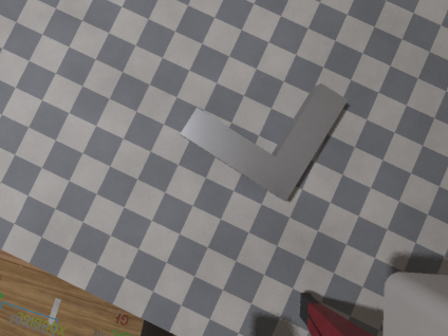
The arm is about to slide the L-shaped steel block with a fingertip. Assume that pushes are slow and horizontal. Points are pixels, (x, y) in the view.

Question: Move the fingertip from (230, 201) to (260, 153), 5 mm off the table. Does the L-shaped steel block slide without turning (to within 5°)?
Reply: Yes
